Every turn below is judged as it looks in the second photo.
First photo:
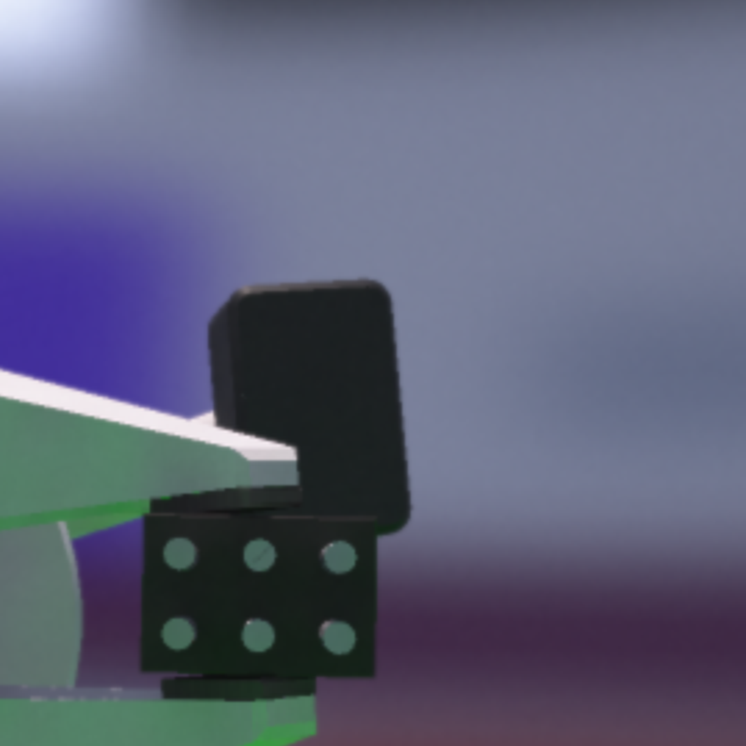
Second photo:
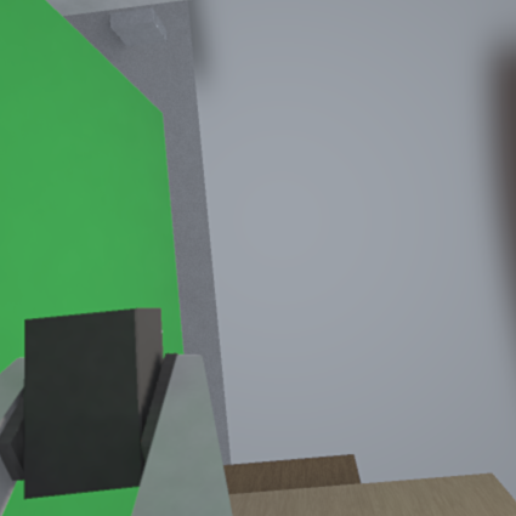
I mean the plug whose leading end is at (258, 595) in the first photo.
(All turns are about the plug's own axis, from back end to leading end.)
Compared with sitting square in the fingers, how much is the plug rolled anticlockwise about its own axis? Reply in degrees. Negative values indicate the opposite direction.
+5.0
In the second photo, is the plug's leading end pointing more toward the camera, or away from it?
away
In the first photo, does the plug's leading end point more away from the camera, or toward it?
toward
